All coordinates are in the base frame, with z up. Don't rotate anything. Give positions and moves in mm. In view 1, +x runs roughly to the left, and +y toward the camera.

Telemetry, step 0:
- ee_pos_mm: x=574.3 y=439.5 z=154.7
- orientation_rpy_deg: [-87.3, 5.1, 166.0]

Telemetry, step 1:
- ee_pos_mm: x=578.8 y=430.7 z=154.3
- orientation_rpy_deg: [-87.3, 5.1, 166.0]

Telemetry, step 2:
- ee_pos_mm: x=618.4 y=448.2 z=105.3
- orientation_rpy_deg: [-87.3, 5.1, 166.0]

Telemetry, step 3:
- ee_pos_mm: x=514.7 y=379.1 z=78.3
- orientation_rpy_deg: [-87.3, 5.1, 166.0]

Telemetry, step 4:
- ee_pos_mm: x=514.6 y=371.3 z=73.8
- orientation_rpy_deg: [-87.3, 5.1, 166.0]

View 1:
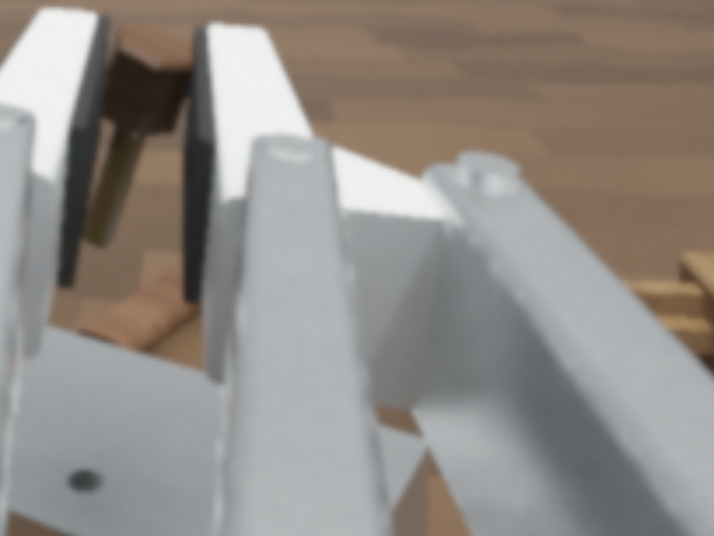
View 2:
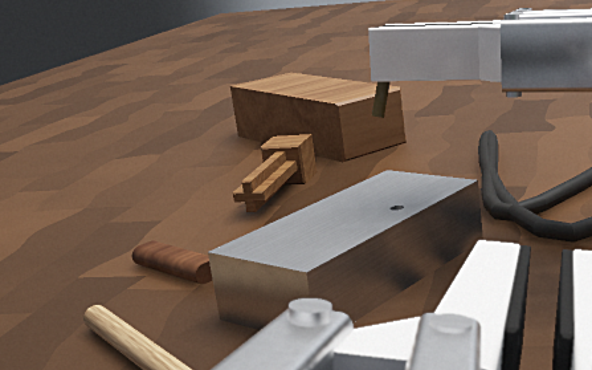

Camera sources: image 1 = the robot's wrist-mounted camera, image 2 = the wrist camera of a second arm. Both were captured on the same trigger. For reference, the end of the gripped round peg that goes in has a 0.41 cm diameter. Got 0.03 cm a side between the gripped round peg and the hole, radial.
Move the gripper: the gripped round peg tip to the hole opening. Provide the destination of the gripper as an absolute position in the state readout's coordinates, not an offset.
x=516.9 y=374.0 z=43.8
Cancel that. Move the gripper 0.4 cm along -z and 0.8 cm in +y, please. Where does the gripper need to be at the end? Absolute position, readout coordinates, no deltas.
x=514.6 y=379.3 z=69.8
